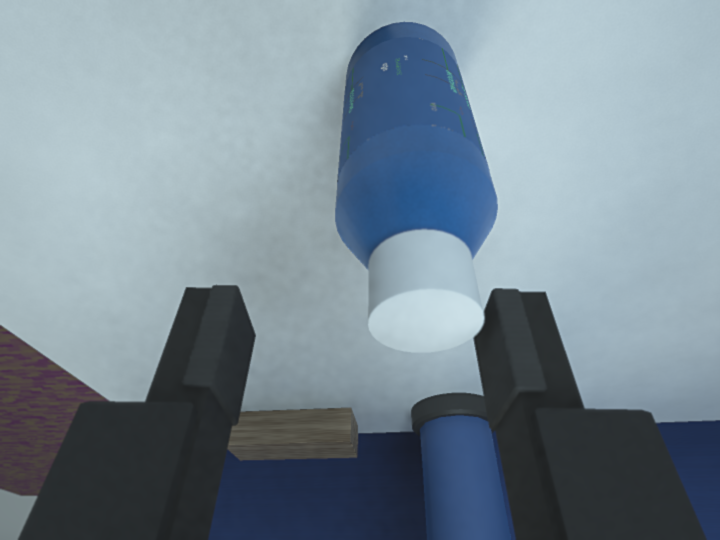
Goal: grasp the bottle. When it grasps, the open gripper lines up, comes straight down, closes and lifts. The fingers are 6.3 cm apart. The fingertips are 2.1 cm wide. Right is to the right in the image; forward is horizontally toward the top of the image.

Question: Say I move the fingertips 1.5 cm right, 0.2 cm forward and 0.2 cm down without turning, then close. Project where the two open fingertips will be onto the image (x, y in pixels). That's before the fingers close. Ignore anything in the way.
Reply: (302, 300) and (536, 303)

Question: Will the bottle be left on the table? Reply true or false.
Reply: false

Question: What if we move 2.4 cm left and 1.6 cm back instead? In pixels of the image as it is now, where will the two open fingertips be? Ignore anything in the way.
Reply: (181, 341) and (390, 344)
